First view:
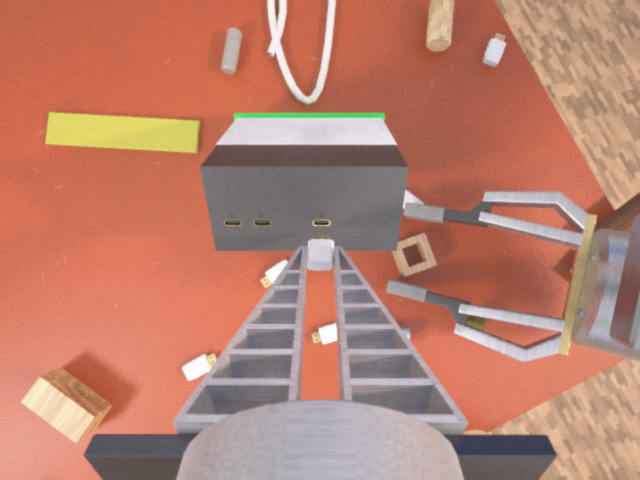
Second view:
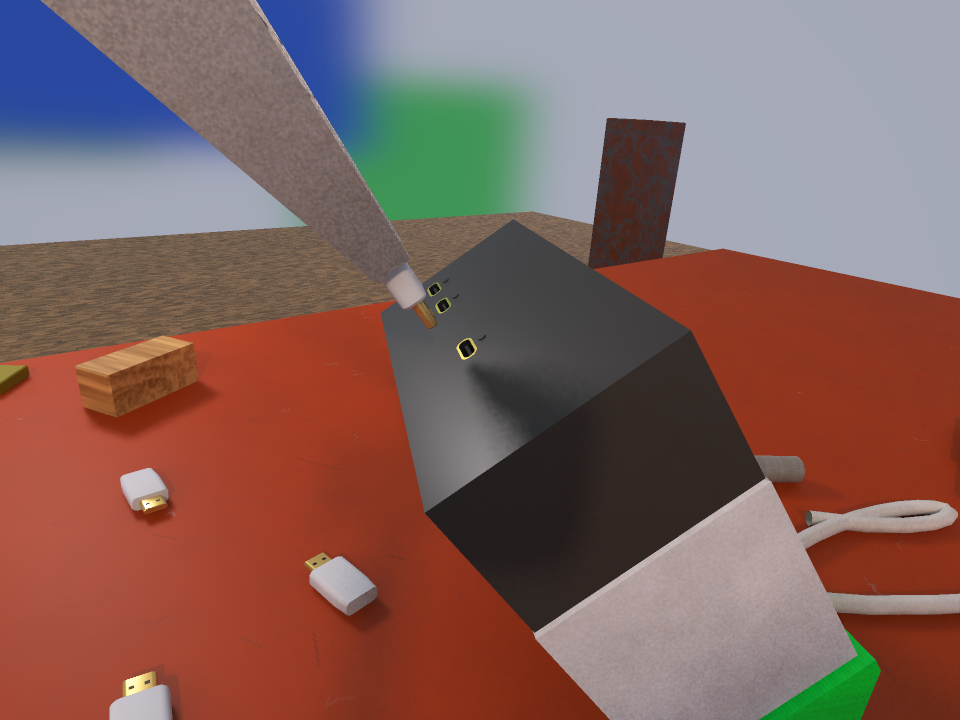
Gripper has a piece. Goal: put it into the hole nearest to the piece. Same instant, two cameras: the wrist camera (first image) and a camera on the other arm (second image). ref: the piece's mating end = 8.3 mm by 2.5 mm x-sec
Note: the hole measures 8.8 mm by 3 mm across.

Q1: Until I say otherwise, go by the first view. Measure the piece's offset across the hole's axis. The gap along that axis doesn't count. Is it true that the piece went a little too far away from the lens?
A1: Yes
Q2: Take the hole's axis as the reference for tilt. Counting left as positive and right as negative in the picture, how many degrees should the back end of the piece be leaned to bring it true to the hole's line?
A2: -2°
